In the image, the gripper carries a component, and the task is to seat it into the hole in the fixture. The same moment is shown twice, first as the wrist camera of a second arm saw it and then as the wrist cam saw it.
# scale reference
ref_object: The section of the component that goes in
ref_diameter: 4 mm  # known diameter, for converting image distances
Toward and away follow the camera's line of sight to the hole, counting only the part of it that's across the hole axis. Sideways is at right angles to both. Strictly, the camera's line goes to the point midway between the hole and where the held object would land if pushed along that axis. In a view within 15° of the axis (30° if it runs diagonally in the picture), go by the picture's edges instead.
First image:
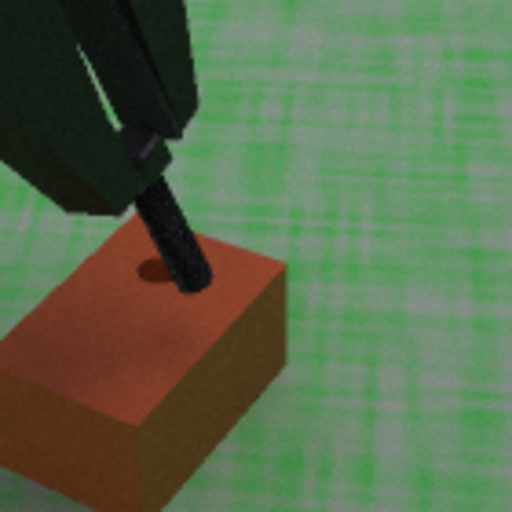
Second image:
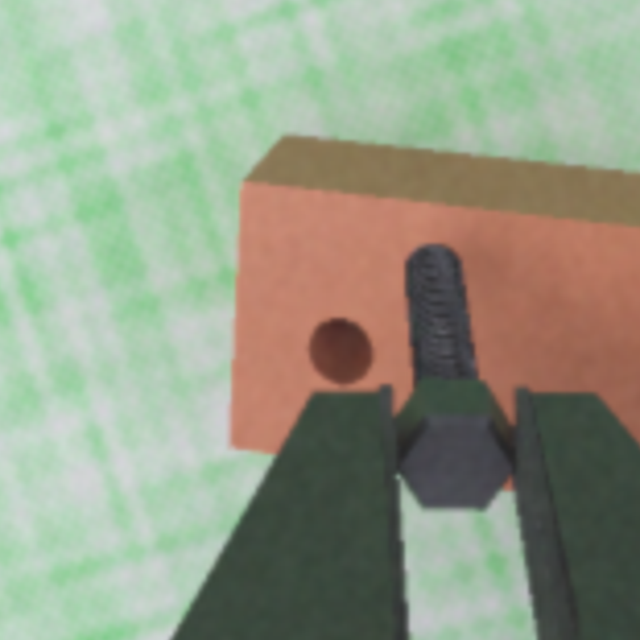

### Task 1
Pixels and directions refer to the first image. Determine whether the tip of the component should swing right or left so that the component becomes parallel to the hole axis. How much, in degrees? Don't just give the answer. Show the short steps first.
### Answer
Tip at (195, 281)
10 mm back along its center line: (157, 207)
If it were straight, that would be at (192, 199)
The difference has a component of 35.6 px left
At about 10.4 px/mm, that's 35.6 / 10.4 = 3.4 mm
Its rear end leans asin(3.4 / 10) = 20° that way, so its tip points right
Final answer: Left, 20°

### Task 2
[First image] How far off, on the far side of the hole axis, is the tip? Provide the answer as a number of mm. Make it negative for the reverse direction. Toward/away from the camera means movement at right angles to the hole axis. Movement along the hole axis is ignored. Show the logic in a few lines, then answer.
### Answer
The first image: tip at (195, 281), hole at (158, 270)
The second image: tip at (433, 267), hole at (340, 351)
Let g be the gap along the axis, d the offset away from the first image's camera, and s the offset to the right in the first image
s ≈ 3.7 mm
In the first image it looks -1.2 mm out along the axis: 0.79 g + 0.61 d - 0.01 s = -1.2
In the second image it looks 2.9 mm across the axis (right is positive): -0.56 d - 0.83 s = 2.9
Solving: g = 6.8 mm, d = -10.7 mm
Final answer: -10.7
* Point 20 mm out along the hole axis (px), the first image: (151, 113)
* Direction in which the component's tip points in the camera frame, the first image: [0.44, 0.77, 0.46]
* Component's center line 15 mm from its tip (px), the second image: (451, 427)
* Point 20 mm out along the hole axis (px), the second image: (277, 479)
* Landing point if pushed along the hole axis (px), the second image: (445, 235)
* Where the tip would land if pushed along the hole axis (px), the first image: (197, 333)

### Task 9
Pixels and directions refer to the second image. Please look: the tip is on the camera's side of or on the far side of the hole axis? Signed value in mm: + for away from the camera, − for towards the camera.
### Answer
-10.9
